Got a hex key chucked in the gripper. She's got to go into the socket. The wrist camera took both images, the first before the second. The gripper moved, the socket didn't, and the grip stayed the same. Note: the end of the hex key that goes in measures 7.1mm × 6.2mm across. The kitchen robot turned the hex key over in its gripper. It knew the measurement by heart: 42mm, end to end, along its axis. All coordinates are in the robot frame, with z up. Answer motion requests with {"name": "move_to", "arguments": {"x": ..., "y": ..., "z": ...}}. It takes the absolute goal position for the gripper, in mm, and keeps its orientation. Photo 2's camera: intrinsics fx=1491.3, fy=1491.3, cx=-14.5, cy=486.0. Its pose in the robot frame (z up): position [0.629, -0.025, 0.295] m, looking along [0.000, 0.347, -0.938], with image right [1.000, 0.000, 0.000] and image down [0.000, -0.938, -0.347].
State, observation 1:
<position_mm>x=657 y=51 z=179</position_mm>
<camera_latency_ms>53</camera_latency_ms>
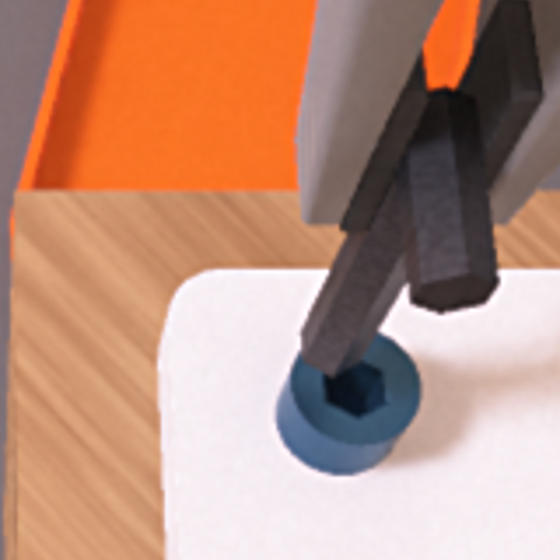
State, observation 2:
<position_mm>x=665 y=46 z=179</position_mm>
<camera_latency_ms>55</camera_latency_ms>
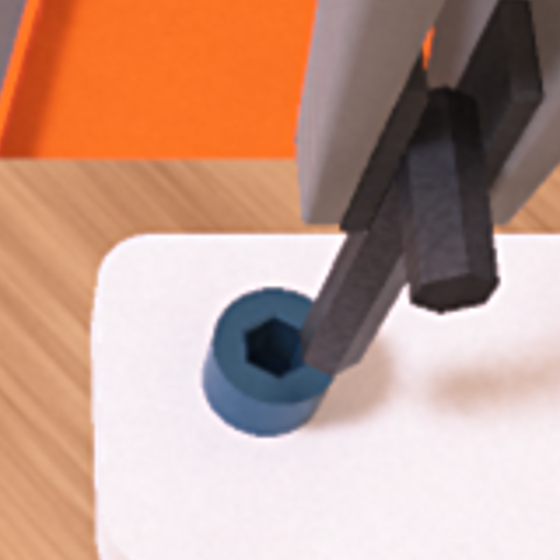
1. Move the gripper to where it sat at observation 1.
{"name": "move_to", "arguments": {"x": 657, "y": 51, "z": 179}}
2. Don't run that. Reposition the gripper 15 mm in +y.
{"name": "move_to", "arguments": {"x": 665, "y": 61, "z": 179}}
